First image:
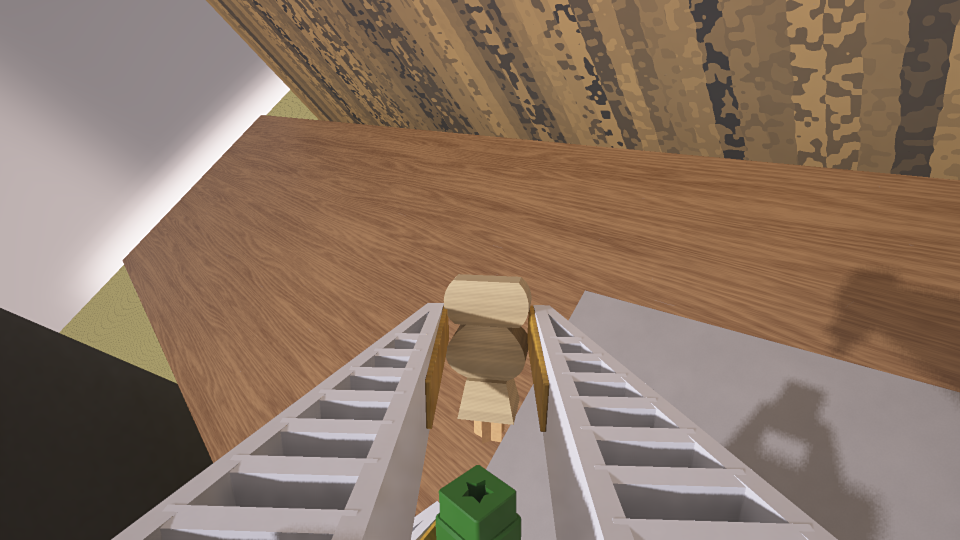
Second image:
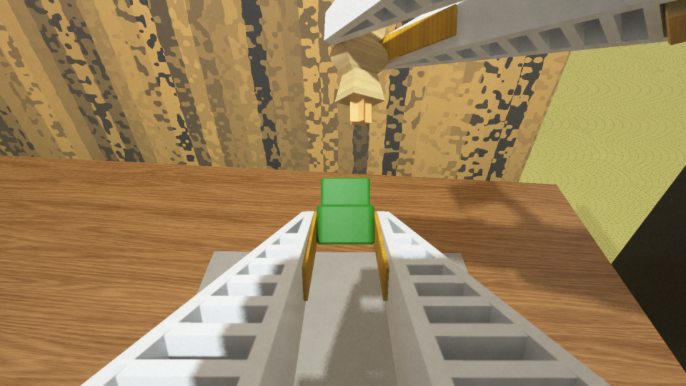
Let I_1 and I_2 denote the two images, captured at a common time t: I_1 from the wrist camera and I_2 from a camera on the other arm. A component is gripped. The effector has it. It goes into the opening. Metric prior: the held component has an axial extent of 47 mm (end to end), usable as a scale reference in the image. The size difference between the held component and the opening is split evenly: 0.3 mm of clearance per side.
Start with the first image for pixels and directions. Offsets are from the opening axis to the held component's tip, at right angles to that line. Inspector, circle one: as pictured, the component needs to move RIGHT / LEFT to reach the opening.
Left
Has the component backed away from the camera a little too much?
No
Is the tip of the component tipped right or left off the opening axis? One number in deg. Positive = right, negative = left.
0
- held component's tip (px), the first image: [490, 435]
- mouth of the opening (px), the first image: [477, 490]
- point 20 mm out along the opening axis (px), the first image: [476, 434]
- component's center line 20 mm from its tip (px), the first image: [489, 372]
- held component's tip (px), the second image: [359, 123]
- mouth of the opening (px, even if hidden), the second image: [345, 180]
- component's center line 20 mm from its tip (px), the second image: [359, 74]
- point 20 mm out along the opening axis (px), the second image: [345, 129]
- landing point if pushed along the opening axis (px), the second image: [360, 180]
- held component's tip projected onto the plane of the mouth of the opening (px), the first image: [490, 500]
